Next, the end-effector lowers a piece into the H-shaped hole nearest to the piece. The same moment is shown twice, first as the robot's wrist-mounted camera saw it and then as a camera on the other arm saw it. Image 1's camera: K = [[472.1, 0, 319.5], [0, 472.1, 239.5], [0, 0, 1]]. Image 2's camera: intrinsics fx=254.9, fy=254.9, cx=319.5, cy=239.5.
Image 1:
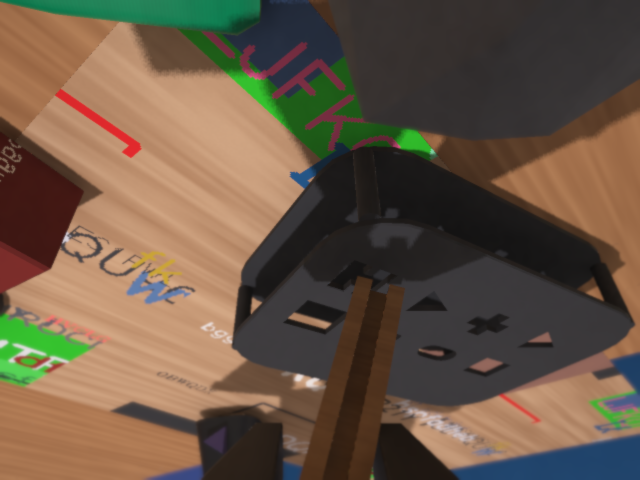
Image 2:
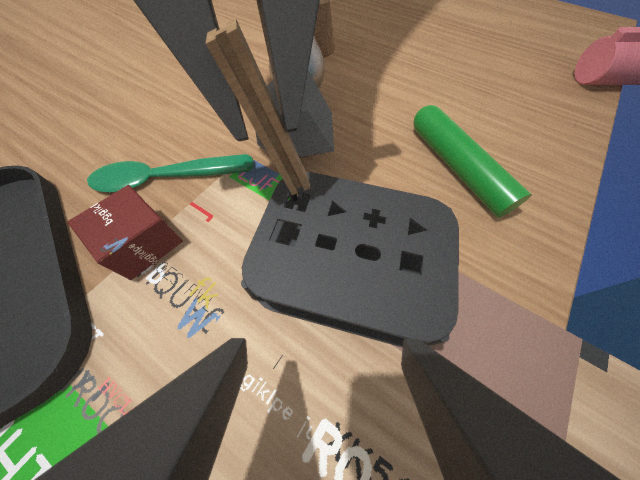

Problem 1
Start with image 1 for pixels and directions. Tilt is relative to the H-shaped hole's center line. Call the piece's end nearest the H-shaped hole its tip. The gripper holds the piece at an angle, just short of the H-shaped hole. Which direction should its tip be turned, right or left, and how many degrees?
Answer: Left, 14 degrees
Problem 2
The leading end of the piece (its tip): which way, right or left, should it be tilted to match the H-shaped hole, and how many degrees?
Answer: Left, 14°
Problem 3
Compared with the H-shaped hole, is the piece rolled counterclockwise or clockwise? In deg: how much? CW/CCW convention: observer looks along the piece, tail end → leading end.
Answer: 28° counterclockwise
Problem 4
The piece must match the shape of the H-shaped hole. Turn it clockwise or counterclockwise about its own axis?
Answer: clockwise
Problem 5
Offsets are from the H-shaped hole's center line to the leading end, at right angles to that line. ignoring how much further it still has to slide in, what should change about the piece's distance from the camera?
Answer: make it farther
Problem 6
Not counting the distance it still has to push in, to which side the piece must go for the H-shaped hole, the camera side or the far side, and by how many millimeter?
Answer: To the far side, 4 mm.
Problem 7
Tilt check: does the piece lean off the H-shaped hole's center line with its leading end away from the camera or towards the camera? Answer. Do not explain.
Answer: away
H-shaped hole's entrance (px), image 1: [361, 281]
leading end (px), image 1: [377, 297]
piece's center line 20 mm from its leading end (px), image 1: [359, 372]
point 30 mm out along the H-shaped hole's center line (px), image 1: [370, 403]
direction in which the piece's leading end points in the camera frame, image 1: [0.26, -0.65, 0.72]
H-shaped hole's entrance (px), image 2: [297, 200]
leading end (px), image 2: [299, 184]
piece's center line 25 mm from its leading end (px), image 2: [281, 147]
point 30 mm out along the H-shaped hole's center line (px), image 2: [293, 160]
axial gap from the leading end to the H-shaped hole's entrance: 0.8 cm
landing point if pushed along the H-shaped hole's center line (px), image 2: [300, 193]
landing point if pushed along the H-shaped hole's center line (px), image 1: [374, 270]
